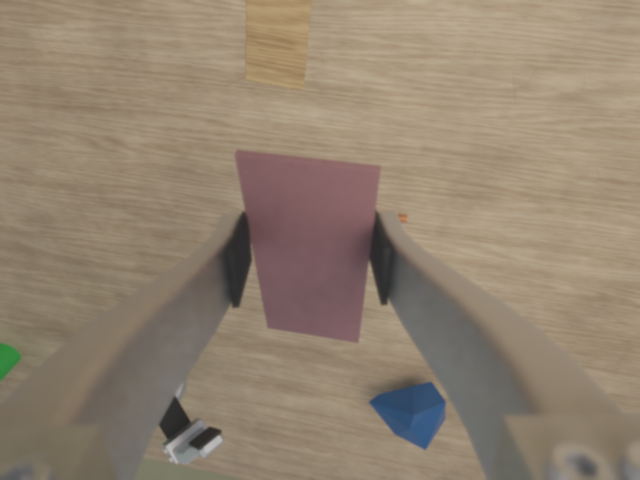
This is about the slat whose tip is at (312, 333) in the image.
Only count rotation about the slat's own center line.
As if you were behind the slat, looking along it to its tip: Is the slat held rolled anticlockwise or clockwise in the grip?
Clockwise

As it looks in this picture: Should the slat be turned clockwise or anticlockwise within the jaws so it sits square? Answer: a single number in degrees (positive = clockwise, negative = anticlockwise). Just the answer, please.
-11.6
